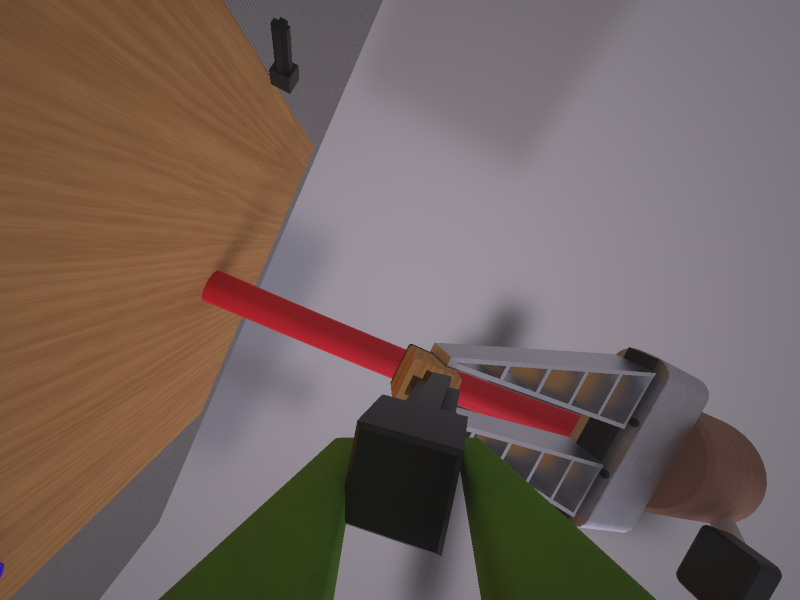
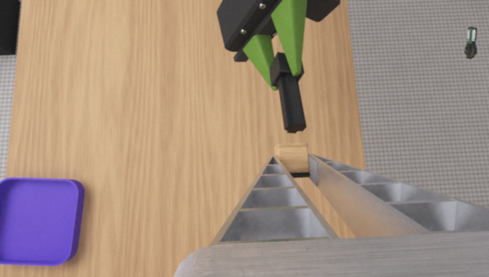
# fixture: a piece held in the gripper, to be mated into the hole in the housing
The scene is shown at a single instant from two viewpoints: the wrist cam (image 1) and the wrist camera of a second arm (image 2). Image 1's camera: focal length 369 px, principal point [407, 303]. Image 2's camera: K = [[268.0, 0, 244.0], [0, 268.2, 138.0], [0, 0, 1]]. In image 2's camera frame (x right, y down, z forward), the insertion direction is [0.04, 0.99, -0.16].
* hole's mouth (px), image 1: [427, 392]
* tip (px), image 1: [438, 394]
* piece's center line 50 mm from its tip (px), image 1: [413, 453]
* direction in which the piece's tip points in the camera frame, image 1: [0.20, -0.03, 0.98]
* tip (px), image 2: [295, 128]
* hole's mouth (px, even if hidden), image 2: [290, 145]
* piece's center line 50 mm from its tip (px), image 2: [286, 76]
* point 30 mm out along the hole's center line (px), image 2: [287, 106]
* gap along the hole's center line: 12.6 mm
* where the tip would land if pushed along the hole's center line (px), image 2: [296, 145]
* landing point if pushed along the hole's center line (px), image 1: [433, 381]
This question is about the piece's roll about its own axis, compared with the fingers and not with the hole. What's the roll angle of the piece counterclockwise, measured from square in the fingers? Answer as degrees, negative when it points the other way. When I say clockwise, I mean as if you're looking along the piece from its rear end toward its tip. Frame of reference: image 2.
-11
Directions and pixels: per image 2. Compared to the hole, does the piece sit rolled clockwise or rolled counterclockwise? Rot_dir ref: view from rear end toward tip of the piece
counterclockwise
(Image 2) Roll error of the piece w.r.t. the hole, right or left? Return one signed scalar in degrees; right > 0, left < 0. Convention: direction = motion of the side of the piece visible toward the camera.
+15
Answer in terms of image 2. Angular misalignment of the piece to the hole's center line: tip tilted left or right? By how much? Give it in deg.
right, 4 deg
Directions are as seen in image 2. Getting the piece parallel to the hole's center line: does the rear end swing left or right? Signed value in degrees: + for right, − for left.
+4
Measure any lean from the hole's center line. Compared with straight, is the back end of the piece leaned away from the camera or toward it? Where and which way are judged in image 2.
Away from the camera
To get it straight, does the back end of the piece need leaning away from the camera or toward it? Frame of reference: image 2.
Toward the camera
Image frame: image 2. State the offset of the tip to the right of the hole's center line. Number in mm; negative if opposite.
+4.9
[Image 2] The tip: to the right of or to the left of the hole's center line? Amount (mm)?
right, 4.9 mm
